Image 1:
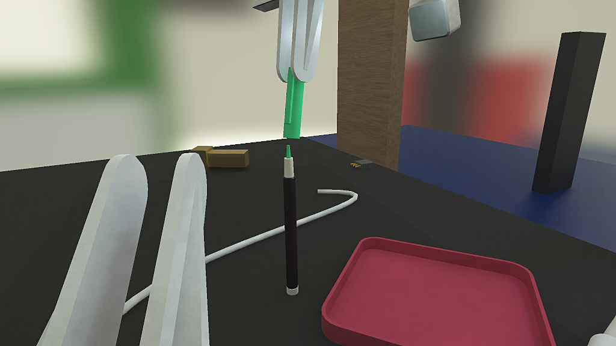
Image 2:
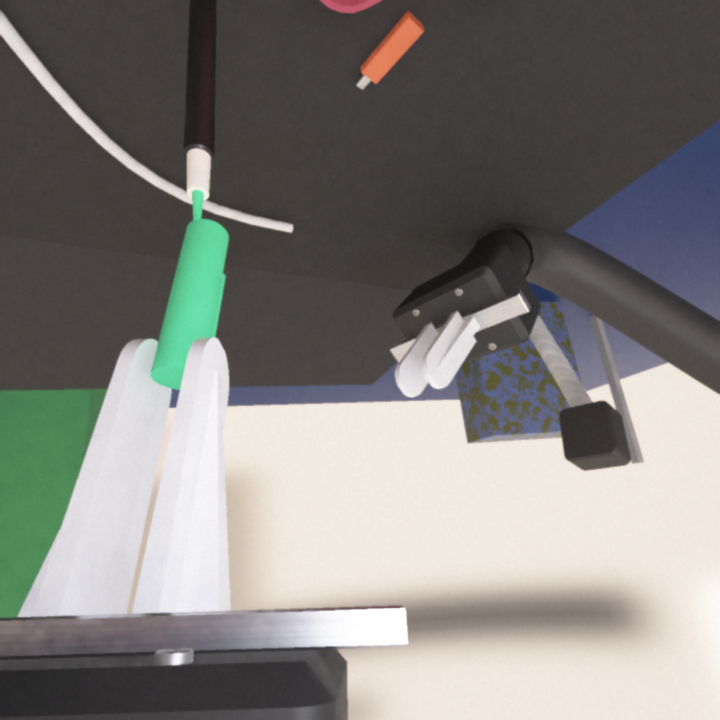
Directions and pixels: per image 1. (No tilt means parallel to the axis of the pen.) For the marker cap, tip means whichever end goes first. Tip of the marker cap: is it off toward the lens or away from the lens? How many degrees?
Toward the lens, 11°
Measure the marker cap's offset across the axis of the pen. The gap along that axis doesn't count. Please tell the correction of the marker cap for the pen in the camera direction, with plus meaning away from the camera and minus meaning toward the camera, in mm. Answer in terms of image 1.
+2.5 mm
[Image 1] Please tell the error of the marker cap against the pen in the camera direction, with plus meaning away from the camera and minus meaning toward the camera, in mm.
-2.5 mm
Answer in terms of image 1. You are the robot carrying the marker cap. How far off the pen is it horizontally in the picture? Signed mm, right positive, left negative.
+2.3 mm
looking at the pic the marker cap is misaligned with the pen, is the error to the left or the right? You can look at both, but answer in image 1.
to the right
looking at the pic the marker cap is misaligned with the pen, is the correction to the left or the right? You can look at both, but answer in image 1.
to the left
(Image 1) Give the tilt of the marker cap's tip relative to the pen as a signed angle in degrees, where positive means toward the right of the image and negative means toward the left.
-6°
